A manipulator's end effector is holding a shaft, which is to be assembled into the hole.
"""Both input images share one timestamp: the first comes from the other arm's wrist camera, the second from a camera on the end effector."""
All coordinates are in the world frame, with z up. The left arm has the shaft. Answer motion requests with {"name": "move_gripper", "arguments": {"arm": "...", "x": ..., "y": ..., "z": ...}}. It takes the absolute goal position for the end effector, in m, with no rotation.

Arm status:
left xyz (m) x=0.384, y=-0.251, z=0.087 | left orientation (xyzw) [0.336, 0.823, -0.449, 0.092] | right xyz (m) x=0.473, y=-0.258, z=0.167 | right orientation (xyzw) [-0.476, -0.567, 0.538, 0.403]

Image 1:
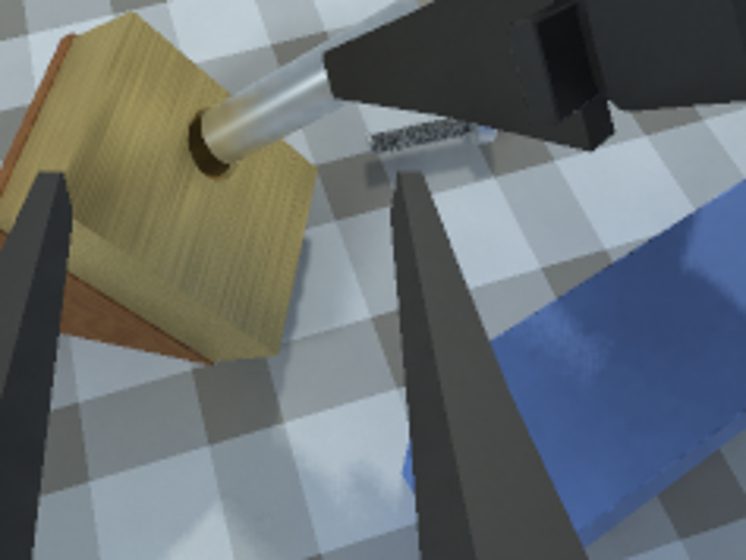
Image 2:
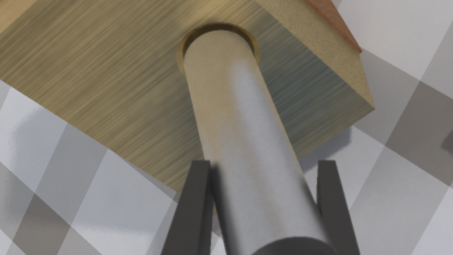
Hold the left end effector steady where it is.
{"name": "move_gripper", "arguments": {"arm": "left", "x": 0.384, "y": -0.251, "z": 0.087}}
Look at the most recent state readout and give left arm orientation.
[0.336, 0.823, -0.449, 0.092]
